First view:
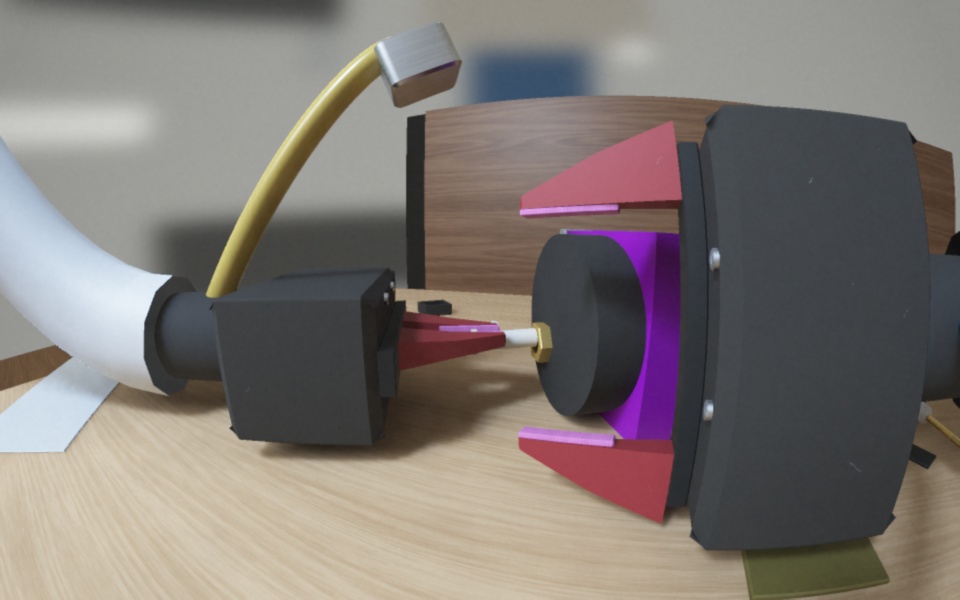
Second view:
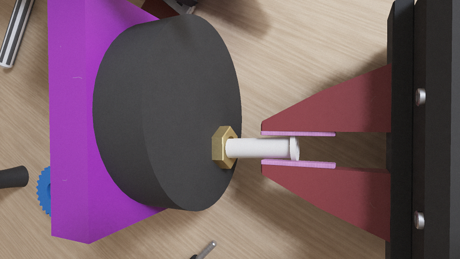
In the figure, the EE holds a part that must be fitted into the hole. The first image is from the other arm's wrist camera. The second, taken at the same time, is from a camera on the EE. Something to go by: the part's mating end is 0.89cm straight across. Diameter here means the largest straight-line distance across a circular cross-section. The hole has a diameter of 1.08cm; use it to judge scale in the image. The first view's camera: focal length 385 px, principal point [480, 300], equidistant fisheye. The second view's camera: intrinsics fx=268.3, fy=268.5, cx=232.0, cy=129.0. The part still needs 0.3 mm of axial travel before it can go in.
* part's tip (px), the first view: [534, 337]
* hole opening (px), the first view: [534, 342]
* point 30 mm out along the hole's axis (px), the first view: [474, 345]
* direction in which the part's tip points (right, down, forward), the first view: [0.98, -0.05, 0.18]
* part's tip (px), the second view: [229, 148]
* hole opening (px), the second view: [231, 147]
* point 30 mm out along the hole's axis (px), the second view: [295, 148]
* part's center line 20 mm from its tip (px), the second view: [271, 147]
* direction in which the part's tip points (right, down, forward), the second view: [-0.92, 0.04, 0.38]
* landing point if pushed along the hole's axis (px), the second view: [228, 148]
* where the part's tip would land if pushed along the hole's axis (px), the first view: [535, 337]
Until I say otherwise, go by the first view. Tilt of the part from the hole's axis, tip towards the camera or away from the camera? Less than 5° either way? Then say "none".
none
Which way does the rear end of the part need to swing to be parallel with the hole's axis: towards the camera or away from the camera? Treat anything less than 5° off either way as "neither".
neither
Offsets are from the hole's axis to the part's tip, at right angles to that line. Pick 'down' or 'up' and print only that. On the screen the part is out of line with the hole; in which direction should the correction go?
down
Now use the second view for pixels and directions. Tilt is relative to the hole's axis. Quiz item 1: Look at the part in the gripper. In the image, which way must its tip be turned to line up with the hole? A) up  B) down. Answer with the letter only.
A
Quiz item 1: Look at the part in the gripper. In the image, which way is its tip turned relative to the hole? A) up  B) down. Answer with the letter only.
B
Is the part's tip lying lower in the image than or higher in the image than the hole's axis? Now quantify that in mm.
0 mm
